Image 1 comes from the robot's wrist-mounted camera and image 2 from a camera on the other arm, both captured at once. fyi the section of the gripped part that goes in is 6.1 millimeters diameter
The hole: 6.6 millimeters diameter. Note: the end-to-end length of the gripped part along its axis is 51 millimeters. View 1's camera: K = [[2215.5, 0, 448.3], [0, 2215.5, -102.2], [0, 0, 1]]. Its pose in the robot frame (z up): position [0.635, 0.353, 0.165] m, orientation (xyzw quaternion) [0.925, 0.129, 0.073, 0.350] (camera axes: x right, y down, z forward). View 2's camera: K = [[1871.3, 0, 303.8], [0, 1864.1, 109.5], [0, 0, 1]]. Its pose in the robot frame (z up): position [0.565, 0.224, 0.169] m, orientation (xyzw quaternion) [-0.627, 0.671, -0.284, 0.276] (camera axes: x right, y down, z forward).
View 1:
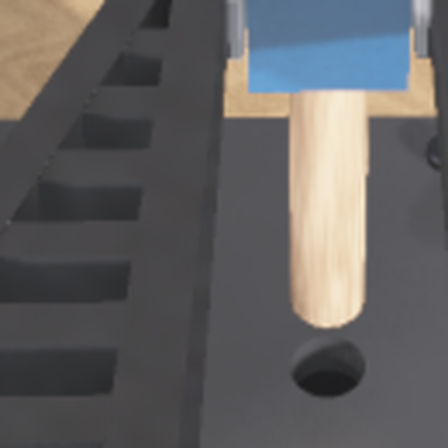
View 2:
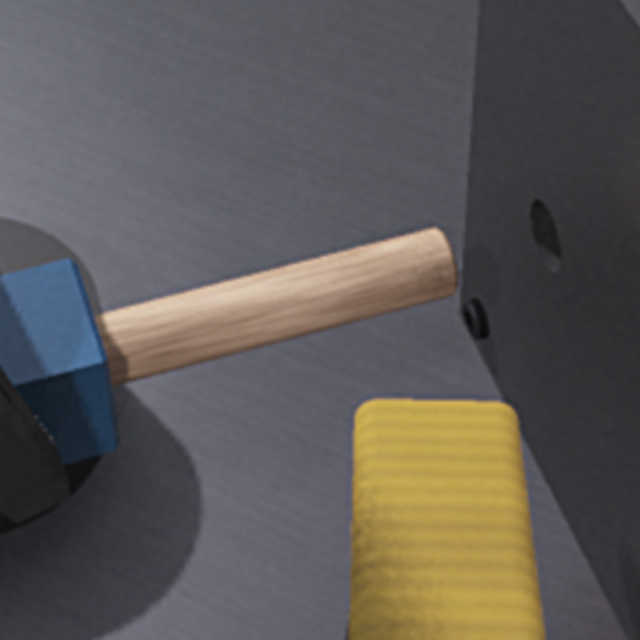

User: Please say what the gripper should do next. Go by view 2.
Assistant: It's lined up and straight, so push it straight in.

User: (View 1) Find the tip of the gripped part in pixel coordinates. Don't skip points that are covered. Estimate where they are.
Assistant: x=327, y=300

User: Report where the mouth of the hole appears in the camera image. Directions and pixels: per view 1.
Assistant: x=327, y=366

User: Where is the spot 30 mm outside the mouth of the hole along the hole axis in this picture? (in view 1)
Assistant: x=326, y=137

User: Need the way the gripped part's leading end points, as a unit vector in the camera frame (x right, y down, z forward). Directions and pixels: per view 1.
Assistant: [-0.04, 0.75, 0.66]

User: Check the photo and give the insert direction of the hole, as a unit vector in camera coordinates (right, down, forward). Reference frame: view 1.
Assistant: [-0.03, 0.75, 0.67]

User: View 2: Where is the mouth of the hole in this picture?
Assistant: x=545, y=235

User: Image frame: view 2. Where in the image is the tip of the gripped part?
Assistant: x=447, y=261

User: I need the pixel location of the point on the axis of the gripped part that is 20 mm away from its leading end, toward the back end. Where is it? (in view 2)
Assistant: x=229, y=318

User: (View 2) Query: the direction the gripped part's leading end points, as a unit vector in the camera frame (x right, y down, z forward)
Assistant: [0.95, -0.23, 0.21]

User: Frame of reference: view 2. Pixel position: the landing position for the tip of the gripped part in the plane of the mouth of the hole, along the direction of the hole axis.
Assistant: x=545, y=235

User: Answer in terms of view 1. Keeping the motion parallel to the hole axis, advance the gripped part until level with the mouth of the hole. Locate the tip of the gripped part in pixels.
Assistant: x=327, y=366
